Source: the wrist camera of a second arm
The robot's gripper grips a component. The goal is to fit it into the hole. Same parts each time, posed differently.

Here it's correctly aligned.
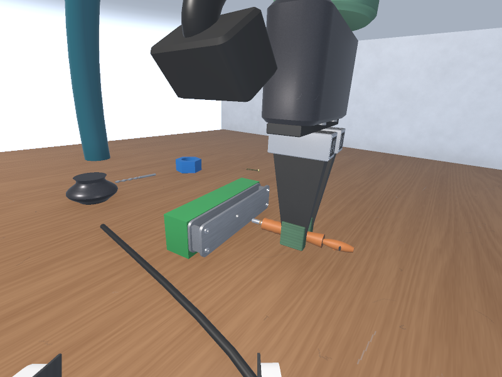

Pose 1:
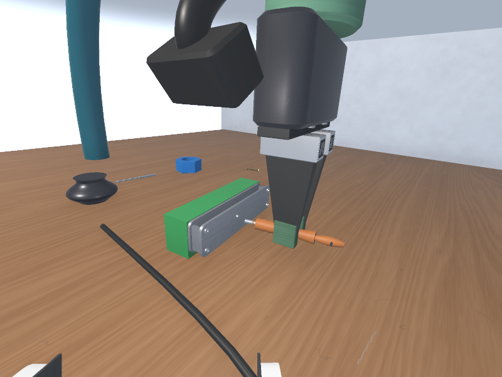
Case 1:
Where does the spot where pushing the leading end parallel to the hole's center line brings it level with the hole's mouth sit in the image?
(237, 218)

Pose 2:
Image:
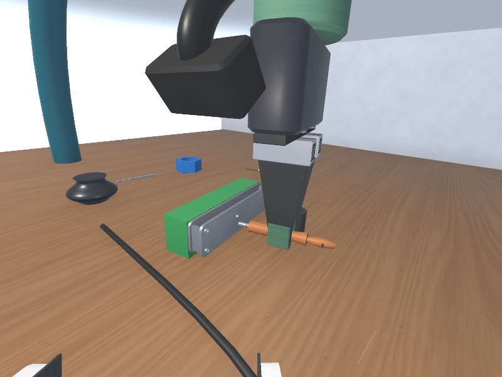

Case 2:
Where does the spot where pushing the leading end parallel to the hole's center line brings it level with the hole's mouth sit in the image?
(236, 222)

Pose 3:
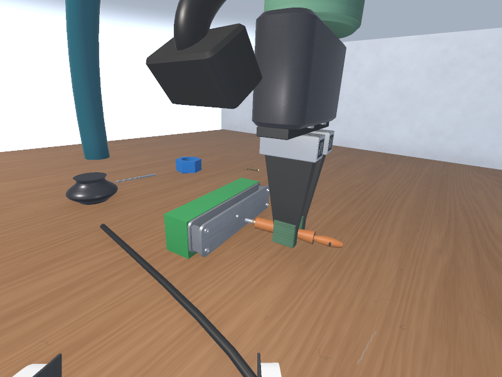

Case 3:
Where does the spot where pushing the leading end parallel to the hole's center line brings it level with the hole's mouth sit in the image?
(238, 217)

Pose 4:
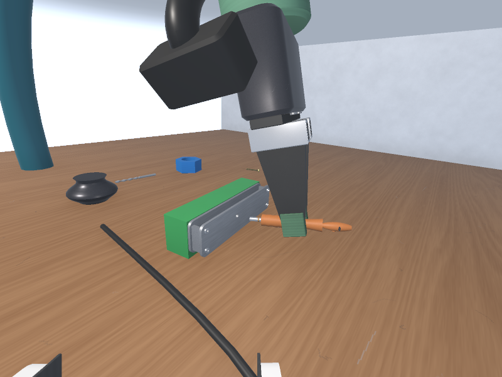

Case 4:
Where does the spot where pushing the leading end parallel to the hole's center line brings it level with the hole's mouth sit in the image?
(237, 215)

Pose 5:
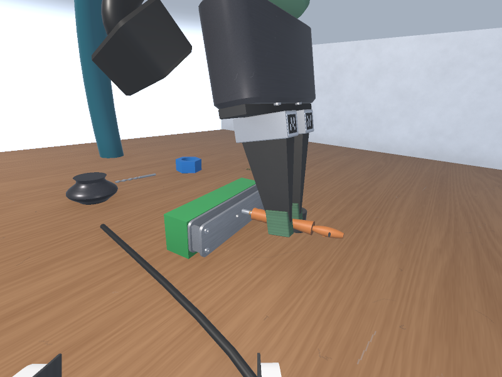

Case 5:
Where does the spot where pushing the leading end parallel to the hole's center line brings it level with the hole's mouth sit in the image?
(235, 208)

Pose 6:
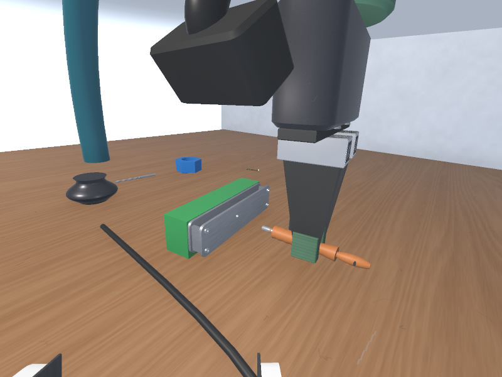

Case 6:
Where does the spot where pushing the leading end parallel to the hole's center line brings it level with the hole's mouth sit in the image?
(234, 218)

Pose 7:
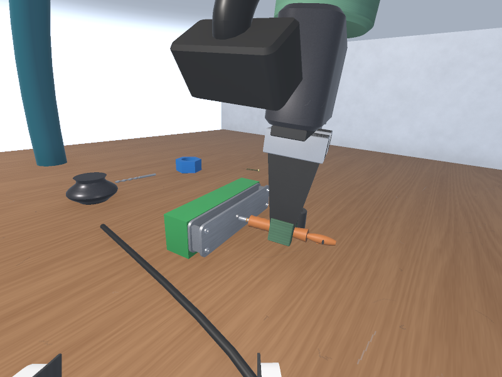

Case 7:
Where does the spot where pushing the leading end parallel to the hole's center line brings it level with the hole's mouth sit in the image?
(236, 217)
